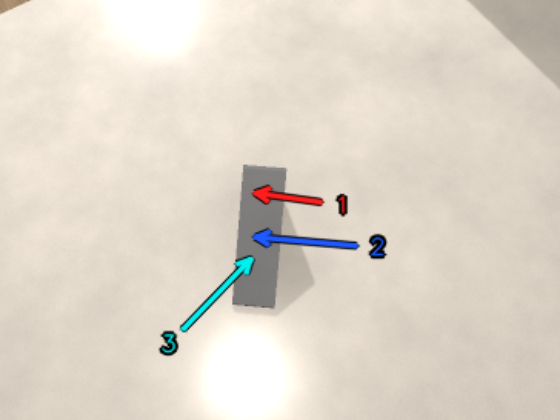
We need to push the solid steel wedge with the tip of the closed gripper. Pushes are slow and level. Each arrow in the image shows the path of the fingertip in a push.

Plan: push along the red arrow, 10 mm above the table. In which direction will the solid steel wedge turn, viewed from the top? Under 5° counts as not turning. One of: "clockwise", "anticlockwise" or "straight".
anticlockwise
